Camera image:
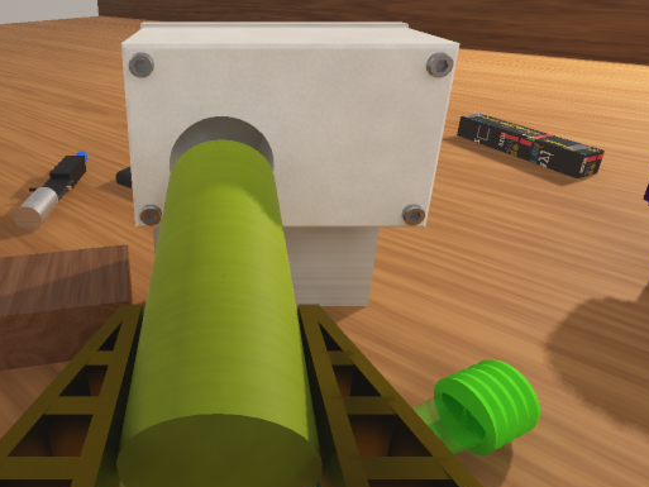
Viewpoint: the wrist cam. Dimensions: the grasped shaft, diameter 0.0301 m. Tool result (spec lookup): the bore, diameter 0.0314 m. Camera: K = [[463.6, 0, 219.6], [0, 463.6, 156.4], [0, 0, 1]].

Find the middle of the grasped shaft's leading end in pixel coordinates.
(222, 186)
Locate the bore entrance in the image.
(221, 166)
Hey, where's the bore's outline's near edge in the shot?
(221, 116)
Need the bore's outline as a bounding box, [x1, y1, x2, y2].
[169, 116, 273, 212]
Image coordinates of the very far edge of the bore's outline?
(222, 212)
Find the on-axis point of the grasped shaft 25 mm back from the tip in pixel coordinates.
(221, 246)
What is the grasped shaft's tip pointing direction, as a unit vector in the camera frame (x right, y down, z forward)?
[0.01, -0.51, 0.86]
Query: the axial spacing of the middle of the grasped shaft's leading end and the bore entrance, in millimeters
9
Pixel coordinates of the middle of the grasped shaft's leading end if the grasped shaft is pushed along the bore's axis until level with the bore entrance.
(221, 173)
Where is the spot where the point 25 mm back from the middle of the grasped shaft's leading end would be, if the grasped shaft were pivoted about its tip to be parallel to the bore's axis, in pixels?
(222, 232)
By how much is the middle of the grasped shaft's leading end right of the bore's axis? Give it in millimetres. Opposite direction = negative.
0
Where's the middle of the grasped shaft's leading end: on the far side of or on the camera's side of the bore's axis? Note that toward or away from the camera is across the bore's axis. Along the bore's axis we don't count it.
Far side
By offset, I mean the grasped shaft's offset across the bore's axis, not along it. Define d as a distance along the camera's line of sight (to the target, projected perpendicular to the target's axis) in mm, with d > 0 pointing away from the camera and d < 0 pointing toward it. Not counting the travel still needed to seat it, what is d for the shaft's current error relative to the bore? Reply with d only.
2
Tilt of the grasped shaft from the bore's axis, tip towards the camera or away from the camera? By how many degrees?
9° towards
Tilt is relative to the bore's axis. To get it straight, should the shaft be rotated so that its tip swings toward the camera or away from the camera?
Away from the camera
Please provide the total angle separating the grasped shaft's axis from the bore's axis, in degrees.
9
